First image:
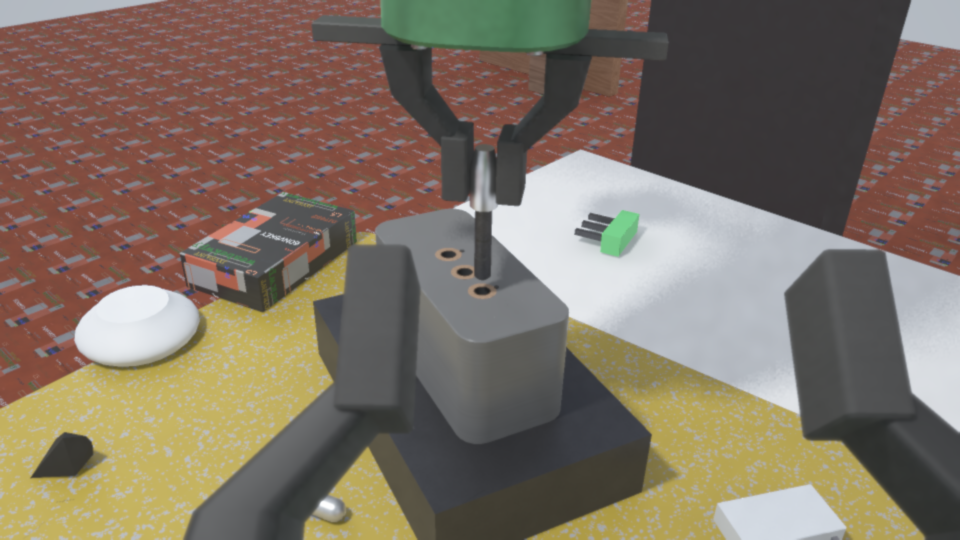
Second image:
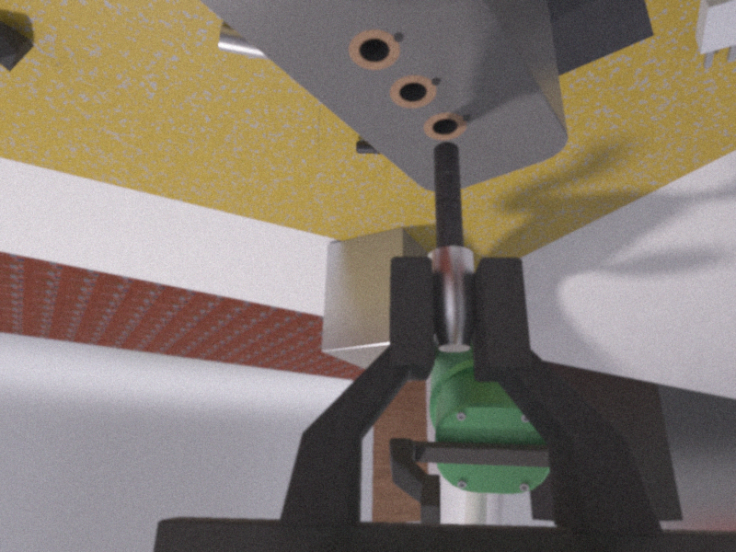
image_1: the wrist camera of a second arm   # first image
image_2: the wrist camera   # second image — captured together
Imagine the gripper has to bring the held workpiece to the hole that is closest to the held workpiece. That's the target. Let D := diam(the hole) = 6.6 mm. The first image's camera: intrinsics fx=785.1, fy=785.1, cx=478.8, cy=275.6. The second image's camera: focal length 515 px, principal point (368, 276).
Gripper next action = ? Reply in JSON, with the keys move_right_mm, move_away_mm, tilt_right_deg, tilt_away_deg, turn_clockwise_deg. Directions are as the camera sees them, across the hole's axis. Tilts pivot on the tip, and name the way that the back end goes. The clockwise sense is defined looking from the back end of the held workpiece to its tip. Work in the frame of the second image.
{"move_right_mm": 0.0, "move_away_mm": 0.0, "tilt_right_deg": 0, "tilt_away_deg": 0, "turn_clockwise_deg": 0}
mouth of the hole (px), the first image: (482, 291)
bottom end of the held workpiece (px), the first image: (482, 277)
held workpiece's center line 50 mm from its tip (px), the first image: (484, 152)
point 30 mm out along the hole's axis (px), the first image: (483, 220)
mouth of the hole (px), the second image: (445, 126)
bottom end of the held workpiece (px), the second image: (445, 146)
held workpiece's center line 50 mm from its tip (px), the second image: (454, 340)
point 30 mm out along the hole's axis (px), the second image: (449, 231)
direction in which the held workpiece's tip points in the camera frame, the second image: [0.02, -0.93, 0.38]
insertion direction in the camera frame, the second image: [0.02, -0.93, 0.38]
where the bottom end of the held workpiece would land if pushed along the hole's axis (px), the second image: (445, 126)
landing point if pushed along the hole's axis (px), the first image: (482, 291)
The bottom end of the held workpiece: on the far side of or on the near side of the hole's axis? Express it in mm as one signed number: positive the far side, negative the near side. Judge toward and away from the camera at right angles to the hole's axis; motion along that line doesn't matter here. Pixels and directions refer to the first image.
0.0
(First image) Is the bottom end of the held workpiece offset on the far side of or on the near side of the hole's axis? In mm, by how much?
0.0 mm
